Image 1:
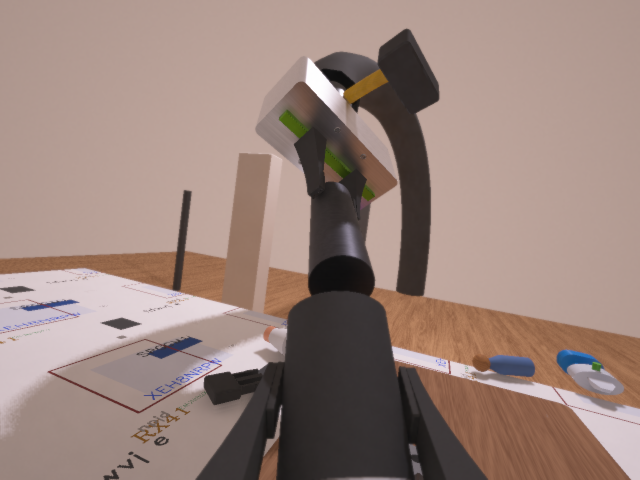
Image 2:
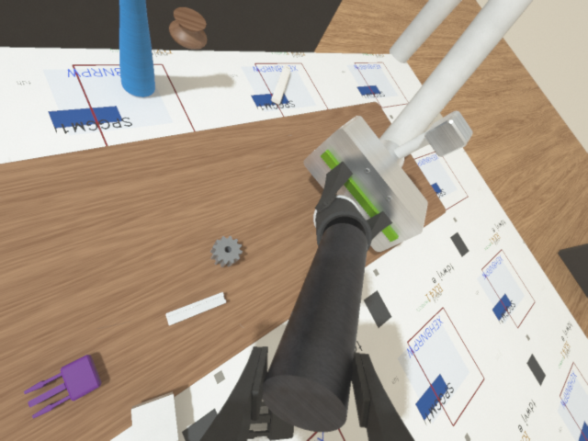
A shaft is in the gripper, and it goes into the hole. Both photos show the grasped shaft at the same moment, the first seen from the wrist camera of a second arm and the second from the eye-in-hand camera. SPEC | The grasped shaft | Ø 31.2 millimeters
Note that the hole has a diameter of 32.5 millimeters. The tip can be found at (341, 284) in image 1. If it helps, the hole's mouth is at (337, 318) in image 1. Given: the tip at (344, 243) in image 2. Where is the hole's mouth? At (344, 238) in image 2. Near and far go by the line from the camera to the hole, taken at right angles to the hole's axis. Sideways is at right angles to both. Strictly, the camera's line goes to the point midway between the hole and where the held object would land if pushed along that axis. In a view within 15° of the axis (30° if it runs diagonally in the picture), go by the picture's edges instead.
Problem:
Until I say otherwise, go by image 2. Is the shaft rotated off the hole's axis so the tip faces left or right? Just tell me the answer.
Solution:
right
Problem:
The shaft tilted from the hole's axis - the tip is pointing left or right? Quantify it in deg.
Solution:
18 degrees right
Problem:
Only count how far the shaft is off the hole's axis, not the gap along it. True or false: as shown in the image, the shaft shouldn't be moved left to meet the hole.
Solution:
True
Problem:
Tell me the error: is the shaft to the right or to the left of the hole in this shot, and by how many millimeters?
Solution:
To the left, 1 millimeter
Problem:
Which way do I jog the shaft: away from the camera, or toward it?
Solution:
away
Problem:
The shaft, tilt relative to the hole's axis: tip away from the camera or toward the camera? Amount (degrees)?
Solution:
7 degrees toward
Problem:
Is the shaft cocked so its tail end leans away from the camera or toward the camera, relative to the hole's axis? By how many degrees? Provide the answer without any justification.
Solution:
7 degrees away
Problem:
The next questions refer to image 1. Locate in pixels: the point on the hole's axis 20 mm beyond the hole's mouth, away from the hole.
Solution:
(335, 279)
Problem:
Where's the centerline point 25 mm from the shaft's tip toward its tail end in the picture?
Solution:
(338, 256)
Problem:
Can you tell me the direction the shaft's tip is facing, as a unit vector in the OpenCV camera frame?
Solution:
[0.04, 0.46, -0.89]
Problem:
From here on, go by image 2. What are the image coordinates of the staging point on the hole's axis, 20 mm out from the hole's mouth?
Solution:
(347, 247)
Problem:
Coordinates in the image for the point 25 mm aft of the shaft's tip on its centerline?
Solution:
(338, 265)
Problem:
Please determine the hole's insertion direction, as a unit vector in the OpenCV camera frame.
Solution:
[0.02, -0.25, 0.97]
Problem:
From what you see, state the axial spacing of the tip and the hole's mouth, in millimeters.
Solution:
17
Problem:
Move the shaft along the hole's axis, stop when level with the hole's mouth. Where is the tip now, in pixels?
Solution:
(341, 235)
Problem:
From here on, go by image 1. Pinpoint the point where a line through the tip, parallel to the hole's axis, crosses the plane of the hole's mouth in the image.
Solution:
(344, 318)
